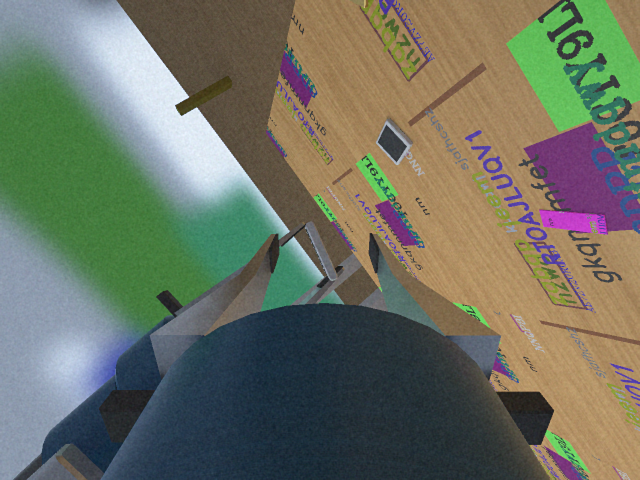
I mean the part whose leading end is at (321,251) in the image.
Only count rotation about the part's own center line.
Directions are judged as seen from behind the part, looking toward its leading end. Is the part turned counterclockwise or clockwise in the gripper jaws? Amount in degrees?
counterclockwise, 17°

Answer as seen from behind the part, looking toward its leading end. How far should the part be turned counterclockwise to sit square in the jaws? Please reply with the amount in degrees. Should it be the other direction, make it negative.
-17
